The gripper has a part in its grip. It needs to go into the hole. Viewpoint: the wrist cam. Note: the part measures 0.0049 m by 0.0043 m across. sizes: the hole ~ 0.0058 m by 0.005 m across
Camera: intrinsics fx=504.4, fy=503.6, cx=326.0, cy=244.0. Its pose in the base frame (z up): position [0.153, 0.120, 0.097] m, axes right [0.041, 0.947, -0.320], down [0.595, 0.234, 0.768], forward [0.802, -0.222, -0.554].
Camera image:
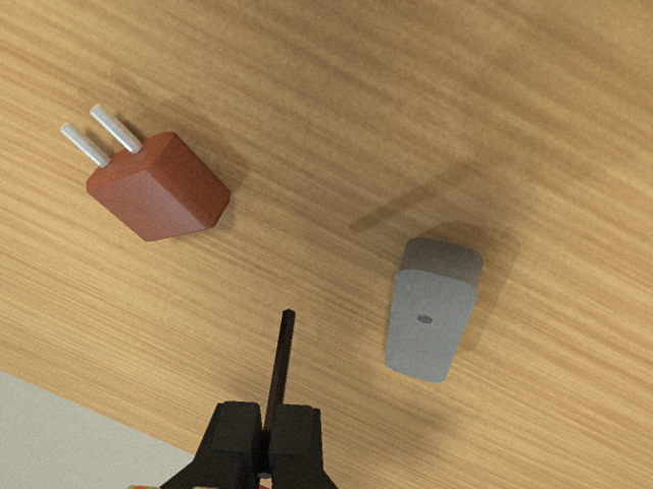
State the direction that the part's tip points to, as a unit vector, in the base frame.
[0.18, -0.26, -0.95]
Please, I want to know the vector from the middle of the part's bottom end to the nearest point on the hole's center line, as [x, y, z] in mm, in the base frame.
[2.1, 43.6, 0.0]
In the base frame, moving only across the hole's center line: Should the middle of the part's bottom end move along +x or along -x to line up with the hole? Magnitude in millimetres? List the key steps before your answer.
Move right ≈ 43.5 mm, along [0.15, 0.99, 0.00]
Move farther from the camera ≈ -4.3 mm, along [0.99, -0.15, 0.00]
x: 43.5 × 0.15 + -4.3 × 0.99 = 2.3 mm
Final answer: +x, 2.3 mm
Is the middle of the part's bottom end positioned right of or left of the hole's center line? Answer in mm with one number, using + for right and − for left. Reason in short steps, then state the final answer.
Tip at (289, 312), hole at (424, 319)
Gap along the axis ≈ 12.3 mm
Pushed straight in, it lands at (302, 283)
Its miss has a component of 127.5 px left
Scale that way ≈ 2.93 px/mm
Offset = 127.5 / 2.93 = 43.5 mm
Final answer: -43.5
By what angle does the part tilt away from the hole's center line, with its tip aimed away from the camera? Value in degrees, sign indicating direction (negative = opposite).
13
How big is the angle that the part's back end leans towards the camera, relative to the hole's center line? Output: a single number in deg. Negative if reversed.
13
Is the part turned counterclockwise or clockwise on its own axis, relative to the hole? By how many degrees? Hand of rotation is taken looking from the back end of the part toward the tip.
Can't tell exactly from this view: somewhere between 25° clockwise and 8° counterclockwise. A closer look or another angle would help.
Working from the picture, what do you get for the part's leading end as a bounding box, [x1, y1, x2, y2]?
[282, 308, 295, 317]
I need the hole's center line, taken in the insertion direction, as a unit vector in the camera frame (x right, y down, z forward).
[0.32, -0.77, 0.55]
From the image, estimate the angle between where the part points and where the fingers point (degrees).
7°
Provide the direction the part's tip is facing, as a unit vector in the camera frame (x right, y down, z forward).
[0.07, -0.68, 0.73]
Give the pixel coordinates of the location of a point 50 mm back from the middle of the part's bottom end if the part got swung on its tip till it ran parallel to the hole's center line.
(225, 462)
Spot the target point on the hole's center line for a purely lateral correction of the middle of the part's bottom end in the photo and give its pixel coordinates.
(416, 351)
